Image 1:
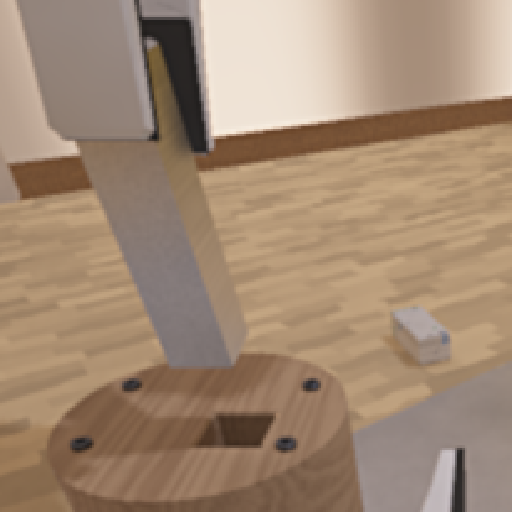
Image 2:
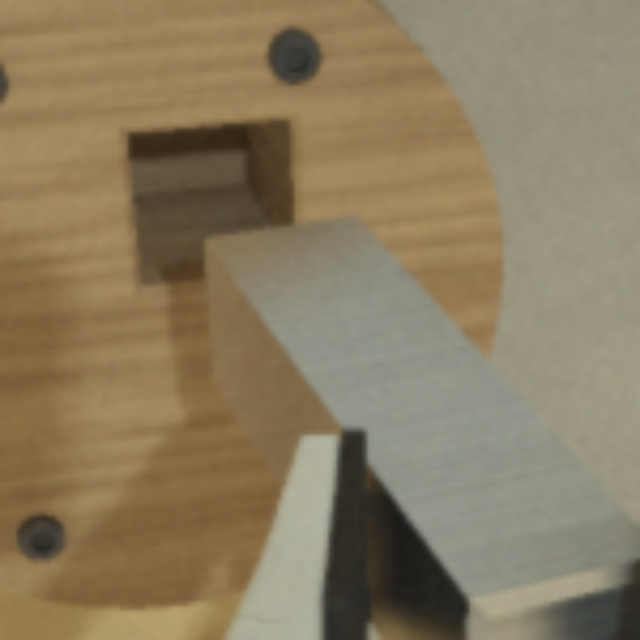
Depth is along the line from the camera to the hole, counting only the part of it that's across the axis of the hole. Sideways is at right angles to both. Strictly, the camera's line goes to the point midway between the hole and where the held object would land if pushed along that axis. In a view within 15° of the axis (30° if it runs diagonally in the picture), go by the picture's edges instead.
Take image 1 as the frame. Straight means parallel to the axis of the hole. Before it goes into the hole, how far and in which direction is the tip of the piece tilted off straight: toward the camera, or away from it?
6° away from the camera
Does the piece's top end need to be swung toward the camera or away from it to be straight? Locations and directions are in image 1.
The top end needs to be swung away from the camera.
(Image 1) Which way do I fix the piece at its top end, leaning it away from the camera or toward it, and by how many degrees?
Away from the camera, 6°
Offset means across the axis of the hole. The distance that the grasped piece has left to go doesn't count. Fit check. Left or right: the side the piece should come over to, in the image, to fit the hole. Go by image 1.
Right
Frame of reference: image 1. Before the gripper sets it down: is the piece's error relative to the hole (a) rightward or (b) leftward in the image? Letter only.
b
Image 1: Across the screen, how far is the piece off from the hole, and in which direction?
0.8 mm to the left
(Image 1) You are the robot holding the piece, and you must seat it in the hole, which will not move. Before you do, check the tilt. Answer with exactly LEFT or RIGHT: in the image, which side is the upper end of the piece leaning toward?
LEFT
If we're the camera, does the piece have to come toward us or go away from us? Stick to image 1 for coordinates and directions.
away from us
